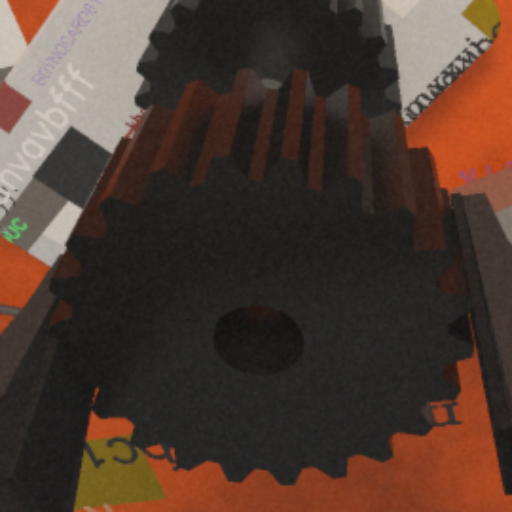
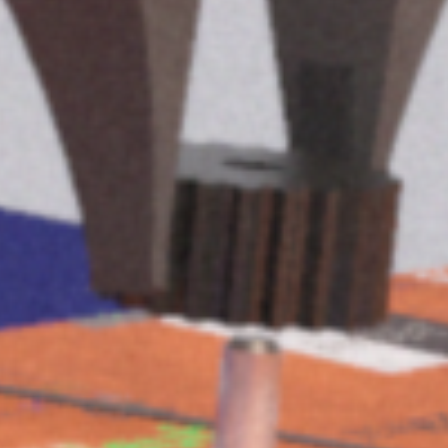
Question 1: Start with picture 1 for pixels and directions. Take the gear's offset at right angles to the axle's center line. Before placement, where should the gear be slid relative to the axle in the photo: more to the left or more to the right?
It should be slid more to the left.

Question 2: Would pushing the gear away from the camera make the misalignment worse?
No

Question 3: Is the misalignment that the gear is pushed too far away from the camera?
No

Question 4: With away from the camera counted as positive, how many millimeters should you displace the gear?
0.8 mm
